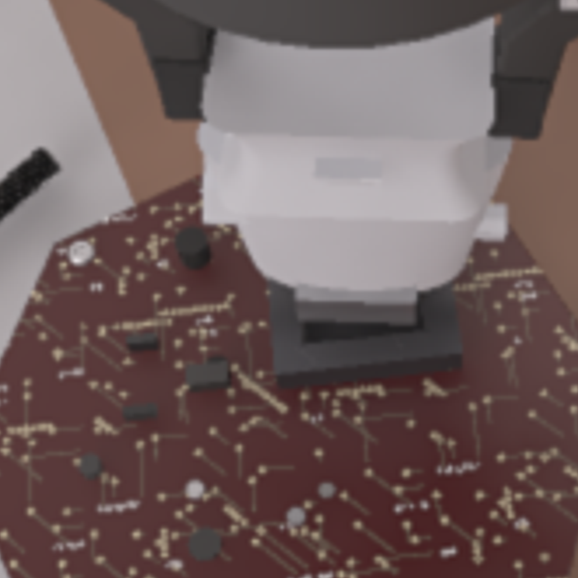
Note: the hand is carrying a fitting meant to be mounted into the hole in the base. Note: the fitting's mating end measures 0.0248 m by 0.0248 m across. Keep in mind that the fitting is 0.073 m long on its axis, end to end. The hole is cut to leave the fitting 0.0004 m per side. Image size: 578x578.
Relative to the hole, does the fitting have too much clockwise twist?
Yes.
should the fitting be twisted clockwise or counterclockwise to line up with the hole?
counterclockwise
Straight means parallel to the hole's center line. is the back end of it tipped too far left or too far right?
right
